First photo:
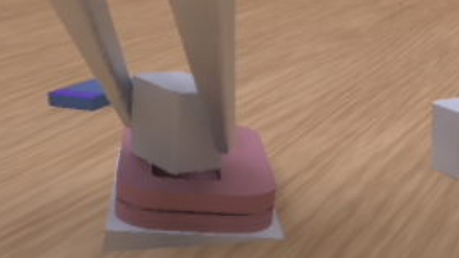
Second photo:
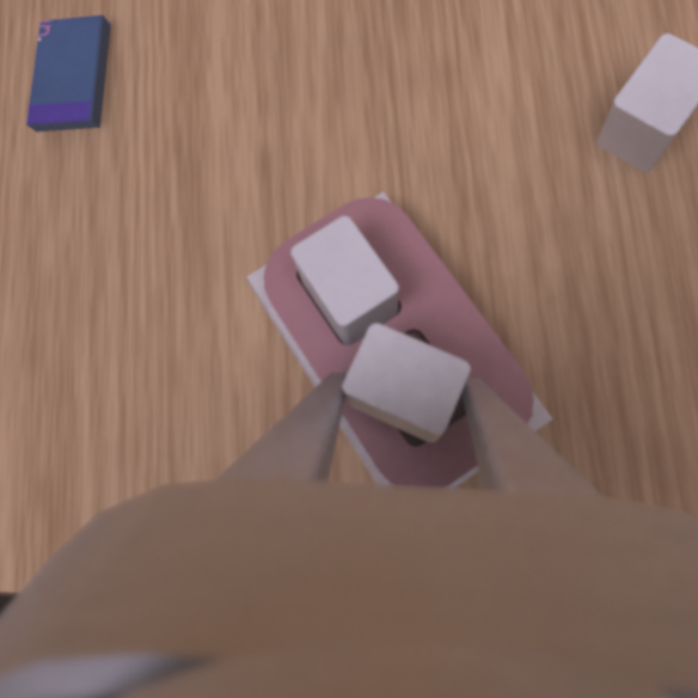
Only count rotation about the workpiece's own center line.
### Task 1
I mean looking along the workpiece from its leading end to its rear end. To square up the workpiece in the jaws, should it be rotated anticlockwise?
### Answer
No
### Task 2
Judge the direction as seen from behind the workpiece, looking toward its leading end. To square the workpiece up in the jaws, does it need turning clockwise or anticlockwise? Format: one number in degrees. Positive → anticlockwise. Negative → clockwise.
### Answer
22
